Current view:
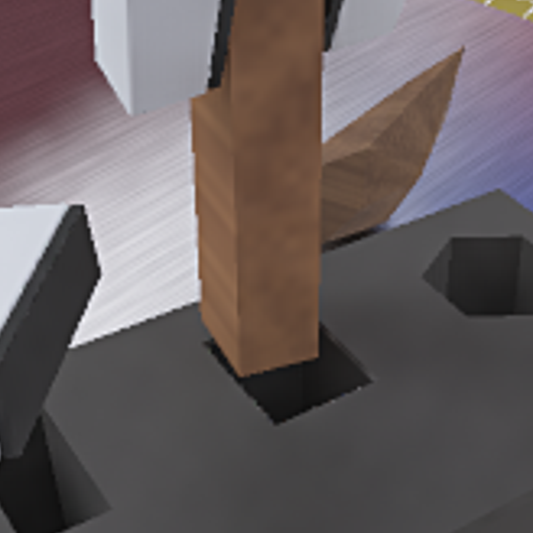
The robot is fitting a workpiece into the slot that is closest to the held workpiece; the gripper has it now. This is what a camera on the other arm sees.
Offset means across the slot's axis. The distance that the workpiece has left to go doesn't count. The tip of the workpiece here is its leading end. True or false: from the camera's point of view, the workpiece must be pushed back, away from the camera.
False
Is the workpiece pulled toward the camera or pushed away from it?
pushed
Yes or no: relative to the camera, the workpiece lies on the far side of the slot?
Yes
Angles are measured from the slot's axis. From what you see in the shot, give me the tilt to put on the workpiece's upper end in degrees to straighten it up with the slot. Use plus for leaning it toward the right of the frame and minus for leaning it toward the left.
-1.9°
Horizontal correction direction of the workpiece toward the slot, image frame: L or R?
R
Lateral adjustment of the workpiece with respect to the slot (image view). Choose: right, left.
Right
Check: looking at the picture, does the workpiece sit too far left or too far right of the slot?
Too far left
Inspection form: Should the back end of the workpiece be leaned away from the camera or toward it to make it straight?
The back end should be leaned 4.9° toward the camera.
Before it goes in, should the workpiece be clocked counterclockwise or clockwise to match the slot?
counterclockwise
